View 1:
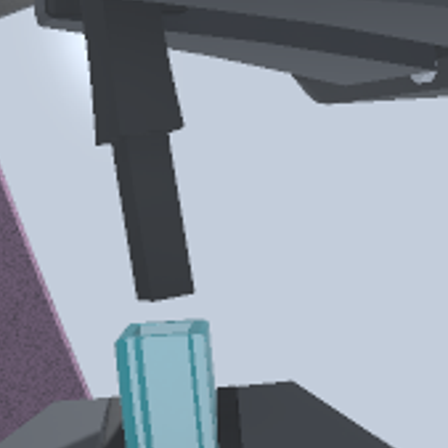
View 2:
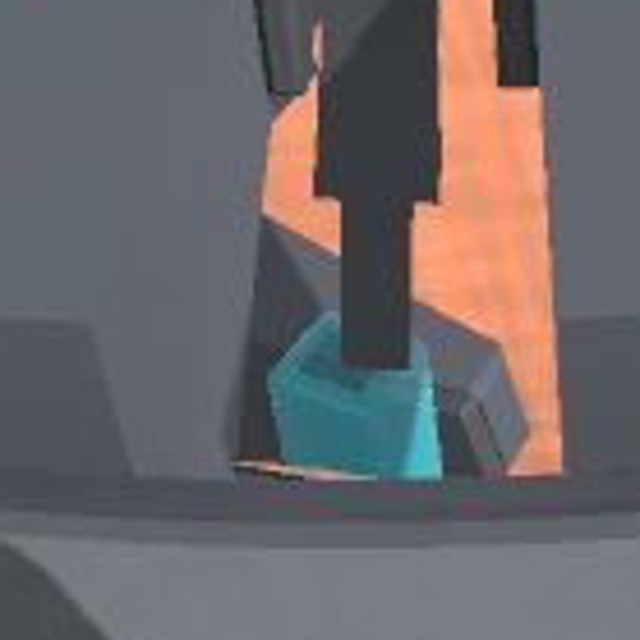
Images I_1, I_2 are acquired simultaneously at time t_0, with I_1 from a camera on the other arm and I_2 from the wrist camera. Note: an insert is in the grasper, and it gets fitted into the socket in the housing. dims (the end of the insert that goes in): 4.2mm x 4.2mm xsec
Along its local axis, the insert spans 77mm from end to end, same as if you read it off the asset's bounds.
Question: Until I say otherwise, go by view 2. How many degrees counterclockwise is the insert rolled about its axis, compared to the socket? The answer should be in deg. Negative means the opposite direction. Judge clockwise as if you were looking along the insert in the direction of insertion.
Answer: 27.6
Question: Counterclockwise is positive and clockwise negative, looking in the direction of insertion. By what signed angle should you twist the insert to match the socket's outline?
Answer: -27.6°
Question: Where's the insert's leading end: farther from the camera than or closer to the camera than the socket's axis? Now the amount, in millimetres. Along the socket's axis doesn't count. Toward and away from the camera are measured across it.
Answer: 1.8 mm closer
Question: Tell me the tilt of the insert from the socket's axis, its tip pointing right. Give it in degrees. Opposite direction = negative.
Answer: -5.8
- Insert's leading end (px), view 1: x=165, y=297
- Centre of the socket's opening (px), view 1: x=162, y=328
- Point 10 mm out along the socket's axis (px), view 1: x=152, y=218
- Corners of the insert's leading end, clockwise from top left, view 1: x=137, y=301, x=178, y=293, x=195, y=293, x=152, y=301
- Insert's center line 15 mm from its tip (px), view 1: x=139, y=137
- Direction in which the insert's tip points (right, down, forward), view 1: [0.17, 0.98, -0.06]
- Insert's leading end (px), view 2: x=376, y=349
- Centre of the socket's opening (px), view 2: x=346, y=358
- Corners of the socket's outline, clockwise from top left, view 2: x=334, y=325, x=396, y=347, x=360, y=393, x=296, y=369
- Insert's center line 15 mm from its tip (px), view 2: x=378, y=171
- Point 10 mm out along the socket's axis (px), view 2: x=330, y=251
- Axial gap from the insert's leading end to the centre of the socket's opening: 2.4 mm
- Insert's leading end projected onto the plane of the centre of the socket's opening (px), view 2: x=380, y=373
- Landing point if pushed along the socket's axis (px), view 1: x=168, y=322
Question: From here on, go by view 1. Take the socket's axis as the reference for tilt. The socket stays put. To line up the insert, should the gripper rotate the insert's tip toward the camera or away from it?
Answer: Rotate the tip 4.3° away from the camera.
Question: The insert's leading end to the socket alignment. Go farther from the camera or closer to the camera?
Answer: Closer
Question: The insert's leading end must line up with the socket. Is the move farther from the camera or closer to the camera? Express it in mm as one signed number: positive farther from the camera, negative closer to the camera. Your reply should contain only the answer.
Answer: -2.6
